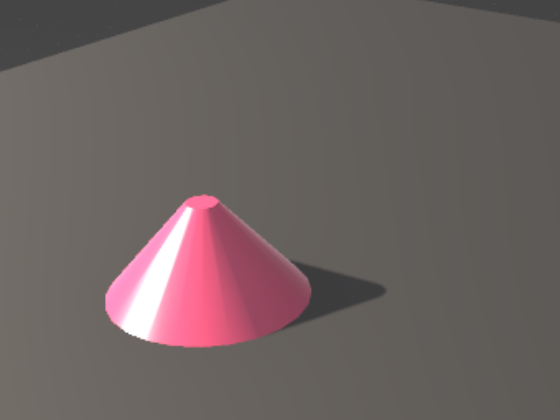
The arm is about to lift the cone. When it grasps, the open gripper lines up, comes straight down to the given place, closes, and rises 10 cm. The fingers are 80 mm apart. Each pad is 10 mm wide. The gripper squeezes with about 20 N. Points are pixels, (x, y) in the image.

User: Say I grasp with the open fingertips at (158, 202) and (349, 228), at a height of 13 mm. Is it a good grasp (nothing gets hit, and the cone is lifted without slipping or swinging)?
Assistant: No.
